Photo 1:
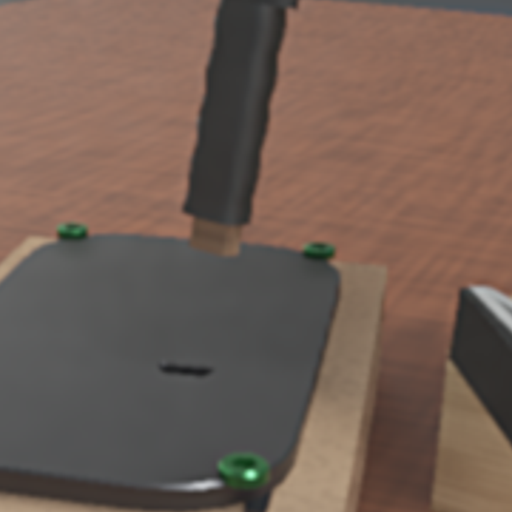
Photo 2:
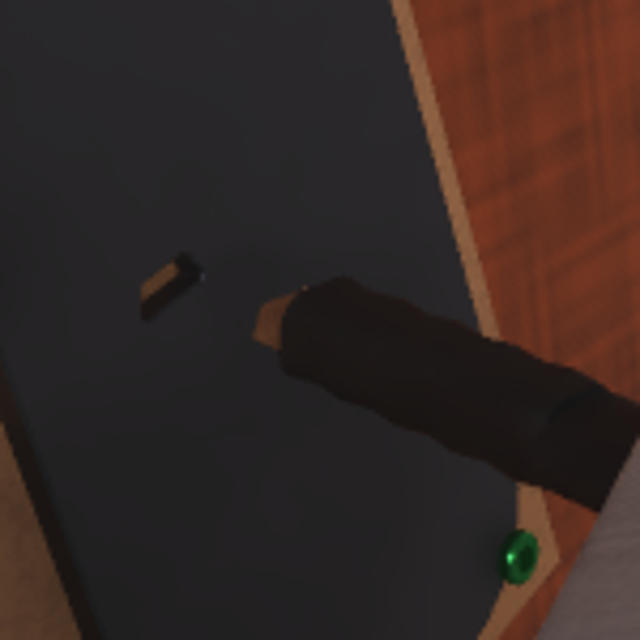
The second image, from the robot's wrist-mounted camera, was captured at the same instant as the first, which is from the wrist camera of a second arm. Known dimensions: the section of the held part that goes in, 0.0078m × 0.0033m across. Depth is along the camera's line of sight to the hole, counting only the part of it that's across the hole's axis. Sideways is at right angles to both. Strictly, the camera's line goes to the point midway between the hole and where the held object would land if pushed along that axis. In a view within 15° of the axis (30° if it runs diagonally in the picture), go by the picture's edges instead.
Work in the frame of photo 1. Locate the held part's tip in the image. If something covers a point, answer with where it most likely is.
[210, 250]
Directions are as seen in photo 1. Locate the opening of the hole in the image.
[185, 369]
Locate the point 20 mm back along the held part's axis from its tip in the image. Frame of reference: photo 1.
[234, 117]
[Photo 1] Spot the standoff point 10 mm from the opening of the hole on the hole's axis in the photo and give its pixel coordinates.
[187, 308]
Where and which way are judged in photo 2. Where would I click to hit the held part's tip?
[284, 310]
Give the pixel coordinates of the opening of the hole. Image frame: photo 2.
[170, 284]
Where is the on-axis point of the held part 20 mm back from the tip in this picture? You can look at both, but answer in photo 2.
[433, 375]
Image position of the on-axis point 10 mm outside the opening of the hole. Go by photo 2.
[240, 297]
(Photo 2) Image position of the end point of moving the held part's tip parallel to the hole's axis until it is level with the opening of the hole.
[137, 283]
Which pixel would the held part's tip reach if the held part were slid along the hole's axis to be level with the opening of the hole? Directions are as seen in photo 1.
[205, 378]
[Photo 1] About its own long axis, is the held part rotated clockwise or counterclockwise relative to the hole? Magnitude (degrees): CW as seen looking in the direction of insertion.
16° clockwise
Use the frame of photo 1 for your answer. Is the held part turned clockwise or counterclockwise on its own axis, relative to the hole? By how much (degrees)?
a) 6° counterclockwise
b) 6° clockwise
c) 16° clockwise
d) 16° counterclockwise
c
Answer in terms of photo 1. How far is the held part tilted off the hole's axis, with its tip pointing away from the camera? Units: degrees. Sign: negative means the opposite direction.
-4
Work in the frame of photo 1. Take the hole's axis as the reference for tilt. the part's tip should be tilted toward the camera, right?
no
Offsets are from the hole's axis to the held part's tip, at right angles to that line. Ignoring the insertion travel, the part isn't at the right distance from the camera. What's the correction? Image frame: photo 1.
Move it farther from the camera.
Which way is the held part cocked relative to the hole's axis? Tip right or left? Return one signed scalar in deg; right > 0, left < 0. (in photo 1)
-8
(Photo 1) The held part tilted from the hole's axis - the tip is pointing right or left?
Left
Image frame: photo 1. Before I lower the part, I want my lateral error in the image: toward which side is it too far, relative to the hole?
The right.
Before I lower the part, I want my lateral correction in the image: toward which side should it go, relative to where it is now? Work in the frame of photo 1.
The left.
